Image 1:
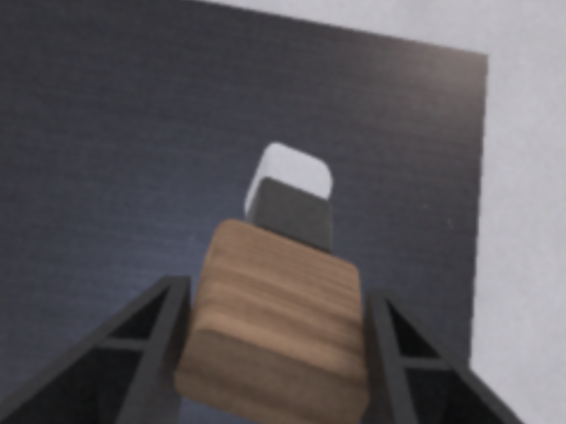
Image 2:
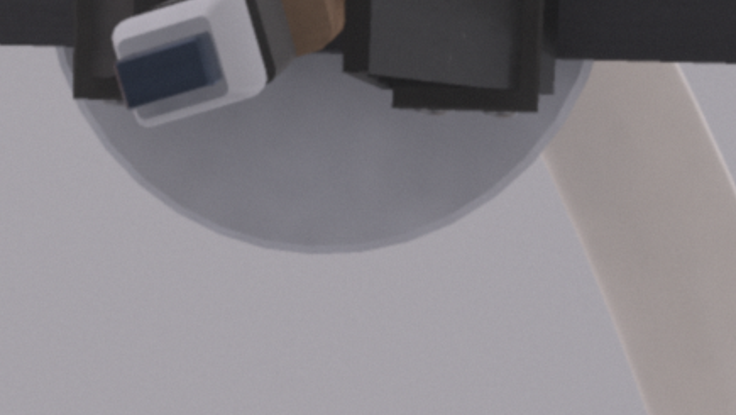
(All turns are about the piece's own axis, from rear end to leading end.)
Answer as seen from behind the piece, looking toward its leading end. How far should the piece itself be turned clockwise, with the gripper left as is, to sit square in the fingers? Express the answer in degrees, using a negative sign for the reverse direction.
-18

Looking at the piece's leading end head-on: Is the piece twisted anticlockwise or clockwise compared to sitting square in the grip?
Anticlockwise
